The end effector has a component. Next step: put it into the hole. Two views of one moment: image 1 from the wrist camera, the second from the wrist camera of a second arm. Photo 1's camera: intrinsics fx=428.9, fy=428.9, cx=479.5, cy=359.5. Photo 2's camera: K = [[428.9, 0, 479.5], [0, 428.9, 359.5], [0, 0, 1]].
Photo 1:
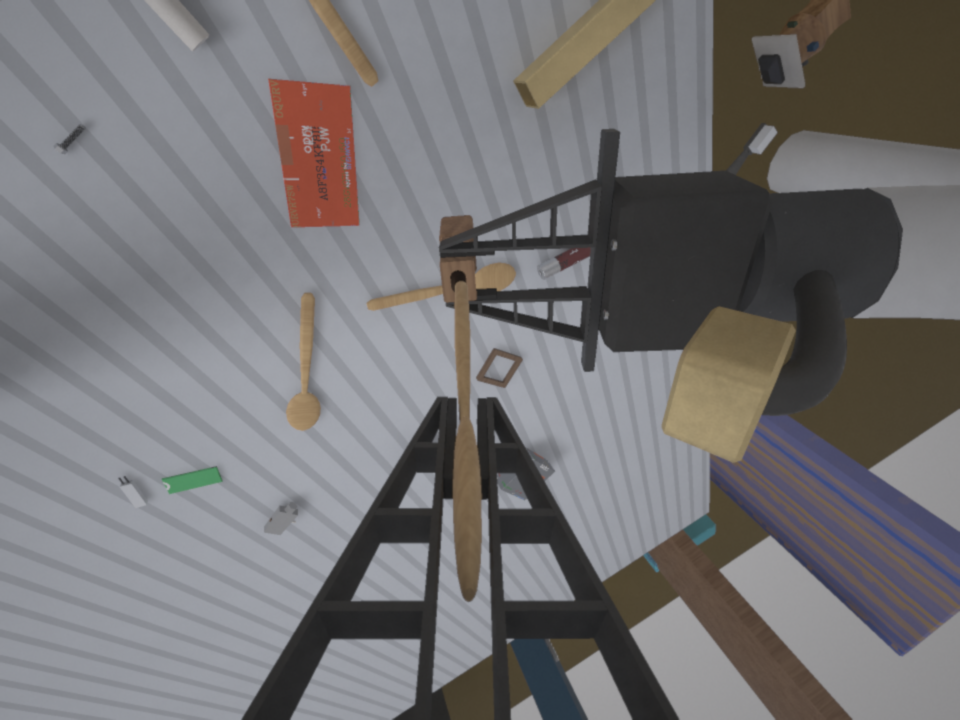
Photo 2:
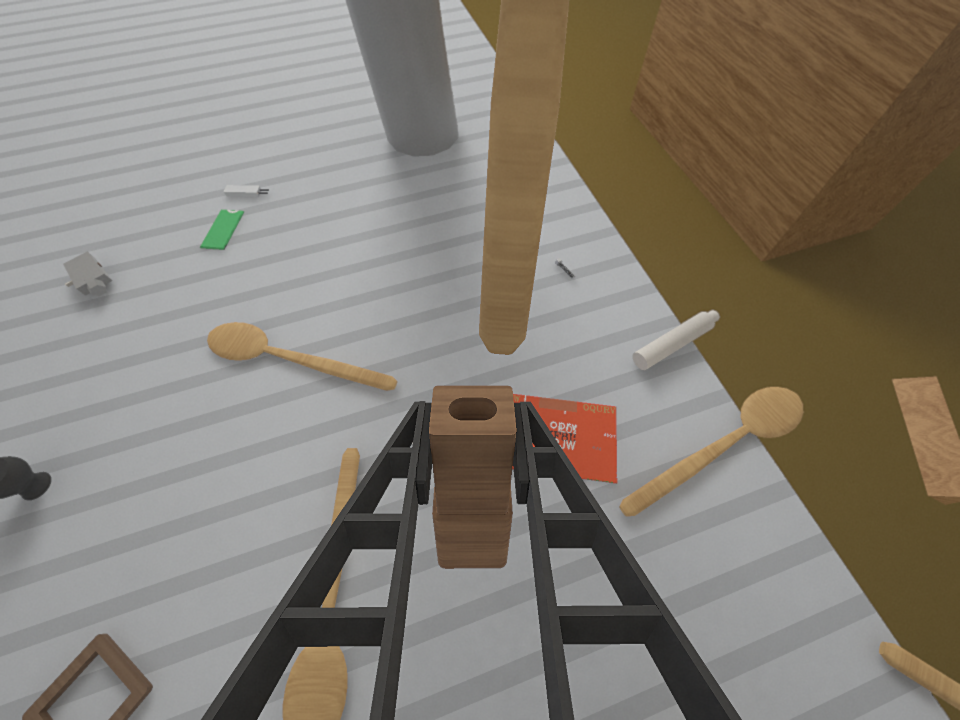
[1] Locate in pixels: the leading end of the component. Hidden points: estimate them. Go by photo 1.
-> (461, 288)
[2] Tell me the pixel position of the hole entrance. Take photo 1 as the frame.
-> (458, 281)
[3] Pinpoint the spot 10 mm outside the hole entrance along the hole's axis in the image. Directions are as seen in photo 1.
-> (458, 290)
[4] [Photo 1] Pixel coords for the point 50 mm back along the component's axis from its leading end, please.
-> (462, 348)
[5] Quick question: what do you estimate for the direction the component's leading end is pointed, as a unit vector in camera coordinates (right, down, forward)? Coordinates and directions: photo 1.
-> [-0.05, -0.54, 0.84]
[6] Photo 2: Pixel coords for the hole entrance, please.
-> (472, 408)
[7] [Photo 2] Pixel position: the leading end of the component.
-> (500, 349)
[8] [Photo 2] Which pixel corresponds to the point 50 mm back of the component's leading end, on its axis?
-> (528, 66)
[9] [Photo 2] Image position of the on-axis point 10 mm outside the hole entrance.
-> (472, 379)
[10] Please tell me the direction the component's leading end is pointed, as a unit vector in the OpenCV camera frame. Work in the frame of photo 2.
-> [-0.04, 0.75, 0.66]
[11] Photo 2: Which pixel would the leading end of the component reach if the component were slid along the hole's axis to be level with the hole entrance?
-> (497, 413)
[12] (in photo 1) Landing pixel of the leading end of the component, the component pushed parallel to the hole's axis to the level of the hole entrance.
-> (460, 270)
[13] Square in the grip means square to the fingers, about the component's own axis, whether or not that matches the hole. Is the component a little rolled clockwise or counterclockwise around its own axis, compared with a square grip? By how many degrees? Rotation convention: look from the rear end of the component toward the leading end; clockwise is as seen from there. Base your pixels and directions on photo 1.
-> 0°
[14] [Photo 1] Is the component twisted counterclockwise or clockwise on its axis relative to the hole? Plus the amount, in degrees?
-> clockwise, 5°
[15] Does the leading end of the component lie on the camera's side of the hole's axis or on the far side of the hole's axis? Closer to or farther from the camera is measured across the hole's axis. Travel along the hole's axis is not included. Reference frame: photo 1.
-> camera's side
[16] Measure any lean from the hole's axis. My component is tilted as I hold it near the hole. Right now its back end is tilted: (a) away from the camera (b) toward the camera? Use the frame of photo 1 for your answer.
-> b
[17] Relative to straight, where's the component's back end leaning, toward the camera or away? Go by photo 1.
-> It's leaning toward the camera.
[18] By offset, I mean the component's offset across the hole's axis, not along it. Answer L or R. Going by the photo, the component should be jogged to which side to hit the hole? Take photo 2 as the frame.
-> L
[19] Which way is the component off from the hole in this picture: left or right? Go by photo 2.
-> right
